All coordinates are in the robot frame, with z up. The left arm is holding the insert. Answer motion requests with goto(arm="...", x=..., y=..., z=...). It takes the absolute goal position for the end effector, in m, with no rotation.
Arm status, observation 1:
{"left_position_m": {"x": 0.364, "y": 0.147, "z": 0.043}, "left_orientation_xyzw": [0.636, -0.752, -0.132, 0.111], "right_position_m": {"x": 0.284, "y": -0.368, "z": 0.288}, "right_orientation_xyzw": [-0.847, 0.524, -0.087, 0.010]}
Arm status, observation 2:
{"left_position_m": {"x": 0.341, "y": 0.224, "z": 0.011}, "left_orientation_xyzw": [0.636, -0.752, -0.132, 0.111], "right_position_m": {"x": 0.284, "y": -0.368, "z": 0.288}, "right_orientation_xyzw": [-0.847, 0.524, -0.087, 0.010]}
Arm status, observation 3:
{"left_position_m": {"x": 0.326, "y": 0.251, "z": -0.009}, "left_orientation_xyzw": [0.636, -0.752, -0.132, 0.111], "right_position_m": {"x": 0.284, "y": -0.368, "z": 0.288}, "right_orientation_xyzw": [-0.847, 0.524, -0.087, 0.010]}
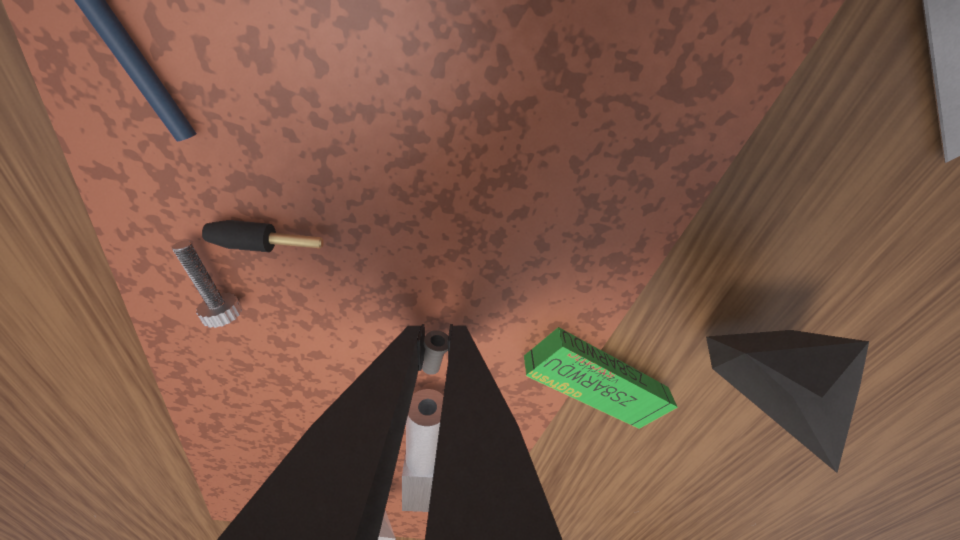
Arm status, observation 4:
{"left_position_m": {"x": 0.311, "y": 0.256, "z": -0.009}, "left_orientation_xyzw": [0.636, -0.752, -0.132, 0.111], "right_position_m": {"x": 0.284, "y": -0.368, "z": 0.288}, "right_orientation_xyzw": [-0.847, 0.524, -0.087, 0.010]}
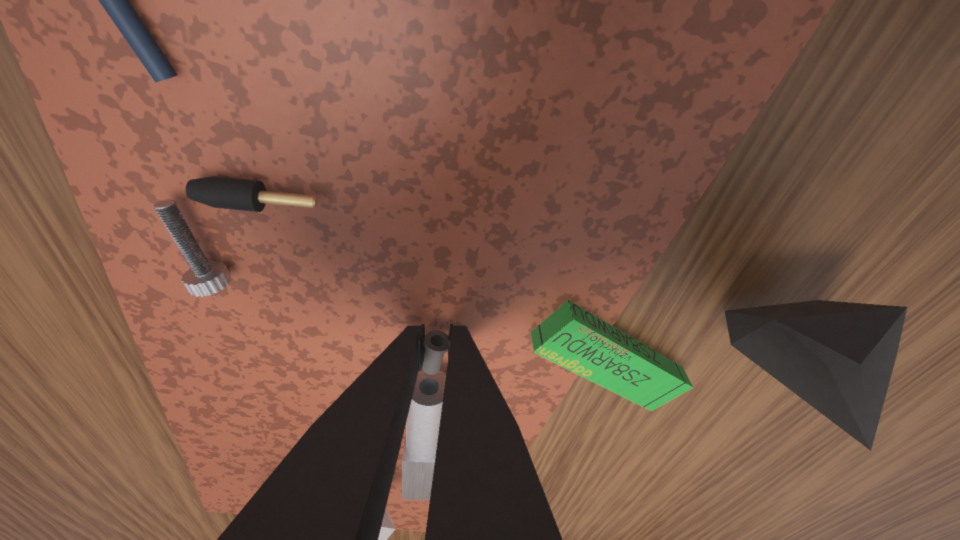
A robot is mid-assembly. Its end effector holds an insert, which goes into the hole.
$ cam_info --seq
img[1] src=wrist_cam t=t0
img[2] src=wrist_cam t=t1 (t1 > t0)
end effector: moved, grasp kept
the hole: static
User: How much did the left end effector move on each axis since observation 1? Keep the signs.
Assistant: {"x": -0.053, "y": 0.109, "z": -0.052}
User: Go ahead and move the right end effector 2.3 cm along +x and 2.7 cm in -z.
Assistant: goto(arm="right", x=0.307, y=-0.368, z=0.261)
